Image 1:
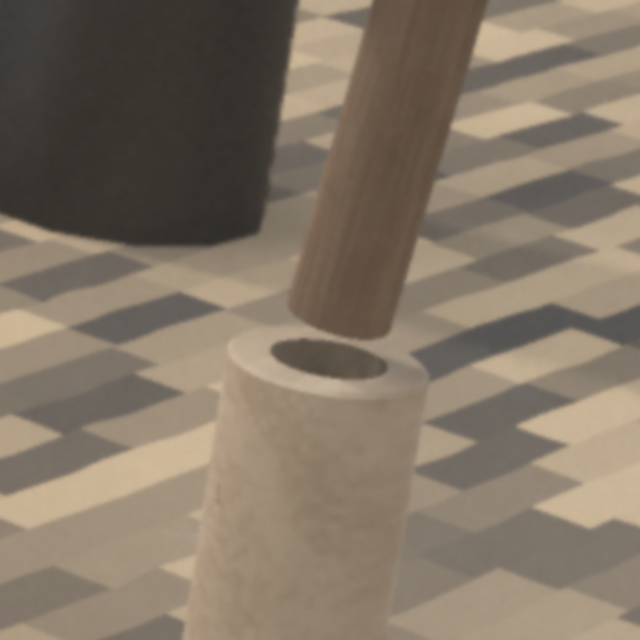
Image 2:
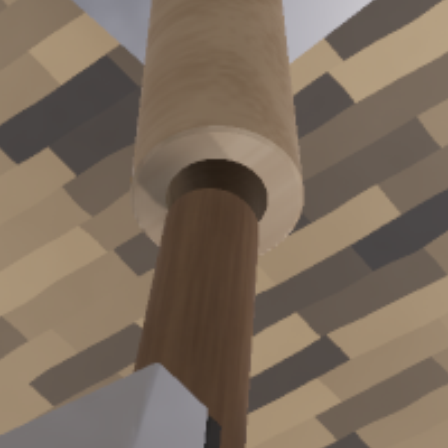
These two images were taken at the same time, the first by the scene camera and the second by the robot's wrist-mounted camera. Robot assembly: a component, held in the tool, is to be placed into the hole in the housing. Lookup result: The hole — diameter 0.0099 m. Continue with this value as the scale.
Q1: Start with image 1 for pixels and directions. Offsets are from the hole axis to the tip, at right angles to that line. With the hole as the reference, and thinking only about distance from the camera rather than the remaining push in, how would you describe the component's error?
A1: Further from the camera than the target
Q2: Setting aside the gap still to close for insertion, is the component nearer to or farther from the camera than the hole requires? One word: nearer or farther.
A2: farther
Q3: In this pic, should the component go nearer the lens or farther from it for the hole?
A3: Nearer
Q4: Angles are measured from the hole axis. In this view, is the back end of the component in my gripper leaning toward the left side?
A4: No
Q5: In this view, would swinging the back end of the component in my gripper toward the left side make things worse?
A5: No
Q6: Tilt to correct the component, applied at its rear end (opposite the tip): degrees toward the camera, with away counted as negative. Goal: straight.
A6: -5°
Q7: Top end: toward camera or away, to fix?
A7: away
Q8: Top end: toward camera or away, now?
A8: toward
